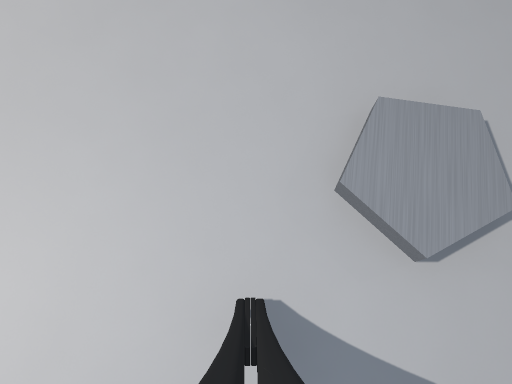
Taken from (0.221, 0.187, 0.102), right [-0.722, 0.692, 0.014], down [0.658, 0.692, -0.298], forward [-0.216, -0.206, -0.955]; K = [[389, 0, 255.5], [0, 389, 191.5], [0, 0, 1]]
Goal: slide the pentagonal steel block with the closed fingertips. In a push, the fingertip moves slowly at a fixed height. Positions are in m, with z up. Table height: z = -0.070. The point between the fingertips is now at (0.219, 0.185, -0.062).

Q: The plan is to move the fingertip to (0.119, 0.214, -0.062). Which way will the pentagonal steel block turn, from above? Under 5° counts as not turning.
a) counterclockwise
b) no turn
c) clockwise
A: a

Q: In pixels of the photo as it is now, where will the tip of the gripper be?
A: (458, 191)

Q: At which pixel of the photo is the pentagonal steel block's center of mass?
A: (422, 172)

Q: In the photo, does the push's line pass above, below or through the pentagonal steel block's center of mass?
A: Below it
